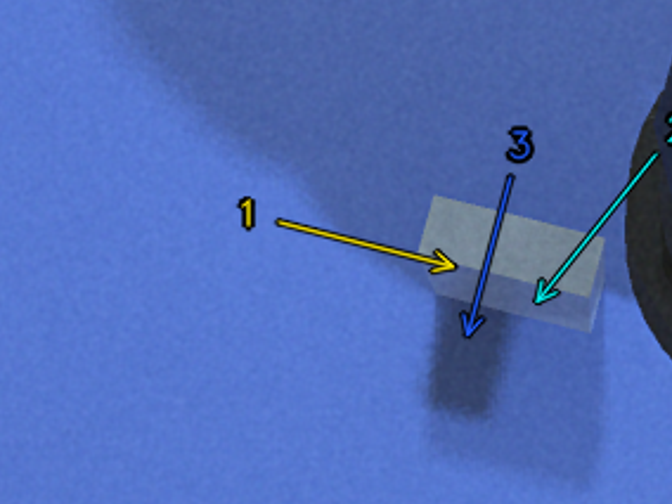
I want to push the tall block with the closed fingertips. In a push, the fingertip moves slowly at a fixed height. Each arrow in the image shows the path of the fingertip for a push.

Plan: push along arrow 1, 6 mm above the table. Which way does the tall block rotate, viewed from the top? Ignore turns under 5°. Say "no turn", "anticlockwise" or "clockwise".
no turn

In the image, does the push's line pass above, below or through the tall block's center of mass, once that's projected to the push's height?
Through it

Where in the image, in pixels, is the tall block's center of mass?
[516, 267]
